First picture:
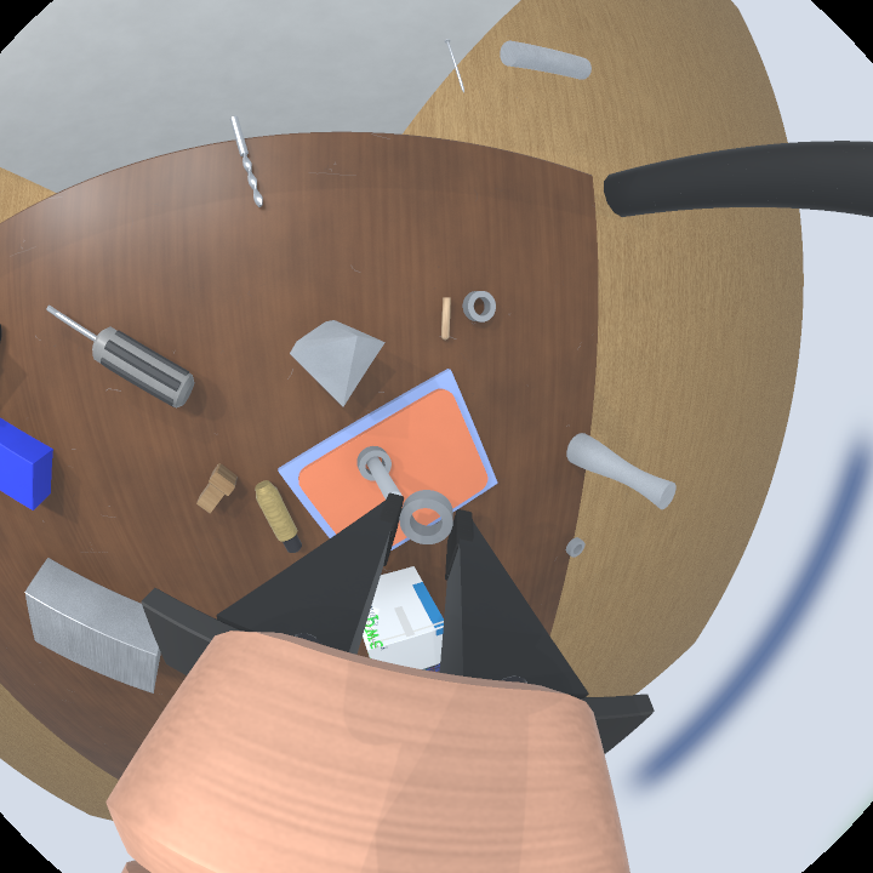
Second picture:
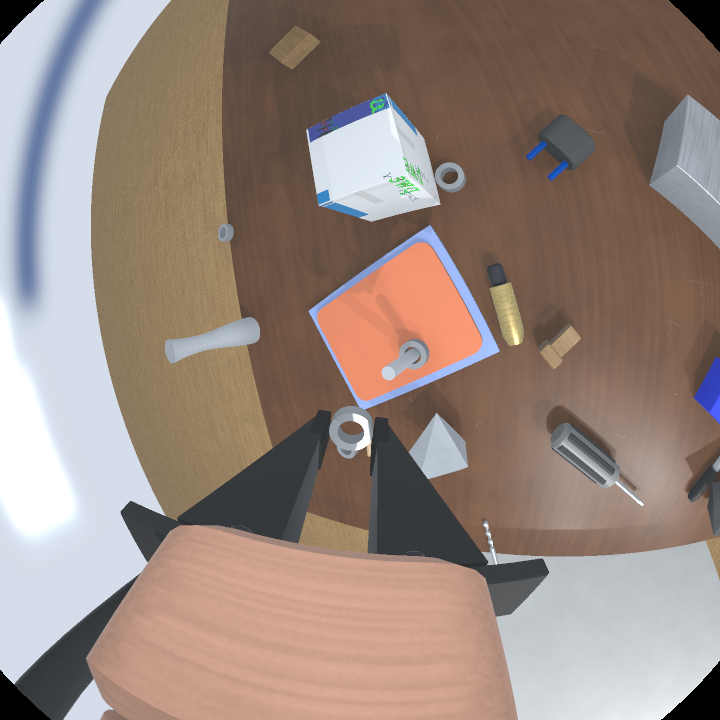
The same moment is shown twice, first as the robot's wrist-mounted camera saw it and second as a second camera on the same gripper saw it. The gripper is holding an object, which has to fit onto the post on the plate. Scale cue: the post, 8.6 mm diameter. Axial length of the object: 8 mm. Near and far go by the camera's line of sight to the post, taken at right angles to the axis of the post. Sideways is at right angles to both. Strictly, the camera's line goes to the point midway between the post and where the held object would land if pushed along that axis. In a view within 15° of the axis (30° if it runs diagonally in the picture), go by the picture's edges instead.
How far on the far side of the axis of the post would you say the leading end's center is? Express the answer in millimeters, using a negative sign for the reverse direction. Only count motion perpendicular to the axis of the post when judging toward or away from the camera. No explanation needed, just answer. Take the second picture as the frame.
11.3

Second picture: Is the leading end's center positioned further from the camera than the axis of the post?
Yes

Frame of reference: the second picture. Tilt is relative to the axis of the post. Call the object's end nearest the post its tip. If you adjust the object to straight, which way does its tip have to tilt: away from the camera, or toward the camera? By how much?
Toward the camera, 18.6 degrees

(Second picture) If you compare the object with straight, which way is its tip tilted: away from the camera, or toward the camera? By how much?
Away from the camera, 18.6 degrees

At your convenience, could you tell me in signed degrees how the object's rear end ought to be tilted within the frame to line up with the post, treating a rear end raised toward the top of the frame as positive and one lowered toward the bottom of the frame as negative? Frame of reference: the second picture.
+17.8°

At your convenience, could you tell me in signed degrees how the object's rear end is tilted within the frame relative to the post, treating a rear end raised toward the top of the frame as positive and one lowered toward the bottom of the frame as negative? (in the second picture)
-17.8°
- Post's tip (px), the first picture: [394, 498]
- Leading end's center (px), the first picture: [427, 512]
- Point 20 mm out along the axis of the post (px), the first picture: [406, 519]
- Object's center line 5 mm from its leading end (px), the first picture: [426, 518]
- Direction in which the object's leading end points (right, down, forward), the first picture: [0.07, -0.28, 0.96]
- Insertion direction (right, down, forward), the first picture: [-0.36, -0.31, 0.88]
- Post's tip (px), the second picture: [388, 373]
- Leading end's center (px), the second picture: [352, 424]
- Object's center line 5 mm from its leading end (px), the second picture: [351, 429]
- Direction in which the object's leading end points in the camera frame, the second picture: [0.07, -0.28, 0.96]
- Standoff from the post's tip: 39.2 mm
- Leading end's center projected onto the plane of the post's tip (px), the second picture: [385, 396]
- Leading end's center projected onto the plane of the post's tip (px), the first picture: [399, 472]

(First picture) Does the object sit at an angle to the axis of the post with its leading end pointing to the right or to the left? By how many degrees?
Right, 21.1°

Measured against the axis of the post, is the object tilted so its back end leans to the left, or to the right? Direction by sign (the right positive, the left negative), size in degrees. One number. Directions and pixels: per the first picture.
-21.1
